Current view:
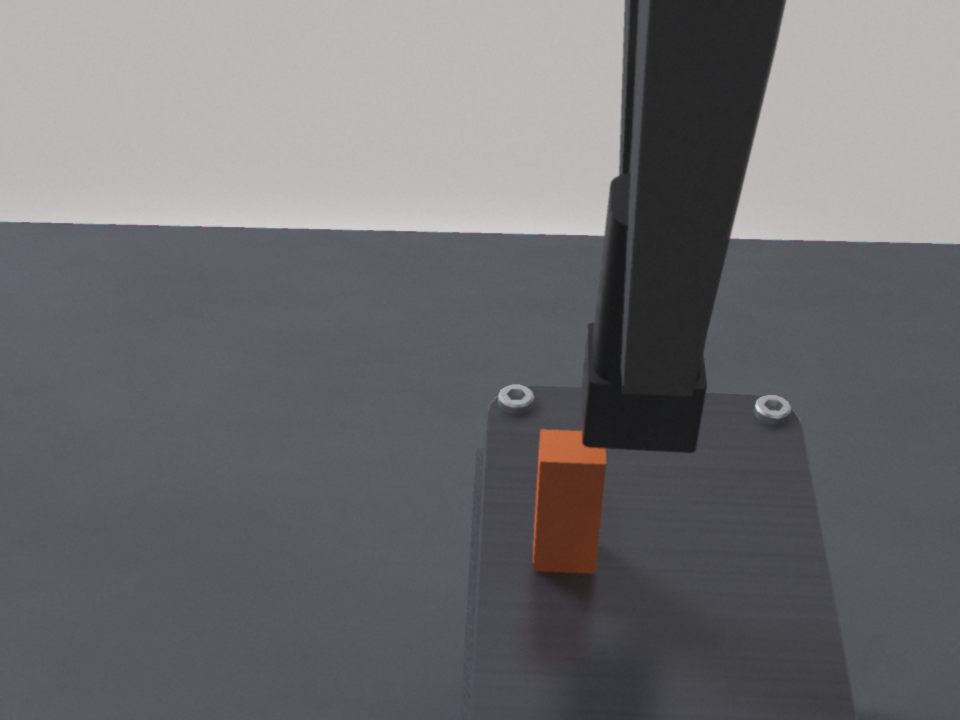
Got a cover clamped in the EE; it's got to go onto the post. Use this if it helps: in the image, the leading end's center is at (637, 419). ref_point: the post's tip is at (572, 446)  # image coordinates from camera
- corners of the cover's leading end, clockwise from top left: (580, 386), (690, 392), (696, 454), (581, 448)
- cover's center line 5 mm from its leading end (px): (640, 395)
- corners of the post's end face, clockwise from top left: (540, 429), (604, 432), (606, 464), (540, 461)
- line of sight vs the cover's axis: 49°
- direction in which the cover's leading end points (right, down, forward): [-0.03, 0.77, 0.63]
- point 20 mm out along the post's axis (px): (580, 347)
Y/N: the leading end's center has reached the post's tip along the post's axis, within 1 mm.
no
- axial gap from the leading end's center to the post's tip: 6.1 mm
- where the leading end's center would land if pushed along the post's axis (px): (634, 449)
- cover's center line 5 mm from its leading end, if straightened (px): (640, 395)
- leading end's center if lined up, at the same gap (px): (575, 417)
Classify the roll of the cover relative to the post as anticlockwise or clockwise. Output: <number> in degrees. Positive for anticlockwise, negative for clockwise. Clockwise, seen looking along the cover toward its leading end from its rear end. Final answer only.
0
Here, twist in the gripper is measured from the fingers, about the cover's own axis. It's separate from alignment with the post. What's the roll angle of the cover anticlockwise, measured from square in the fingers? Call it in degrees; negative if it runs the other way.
0
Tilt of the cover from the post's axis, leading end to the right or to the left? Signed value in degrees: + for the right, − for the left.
-1
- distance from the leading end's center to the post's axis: 9.6 mm
